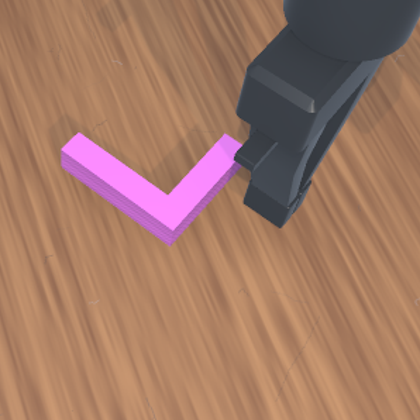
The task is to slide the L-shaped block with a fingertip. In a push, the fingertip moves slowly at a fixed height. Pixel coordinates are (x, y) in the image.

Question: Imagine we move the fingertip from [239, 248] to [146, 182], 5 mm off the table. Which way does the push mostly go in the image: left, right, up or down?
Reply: left

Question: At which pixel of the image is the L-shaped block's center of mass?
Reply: [156, 185]

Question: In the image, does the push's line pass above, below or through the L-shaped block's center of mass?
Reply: Through it

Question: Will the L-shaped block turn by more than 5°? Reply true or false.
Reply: false
